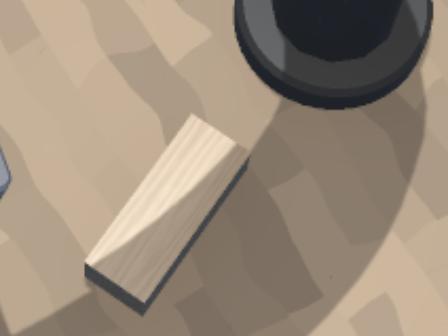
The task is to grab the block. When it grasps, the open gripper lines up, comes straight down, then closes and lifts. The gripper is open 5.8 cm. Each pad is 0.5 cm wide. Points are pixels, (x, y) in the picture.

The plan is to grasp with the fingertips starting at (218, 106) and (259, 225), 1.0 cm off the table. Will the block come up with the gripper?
No.
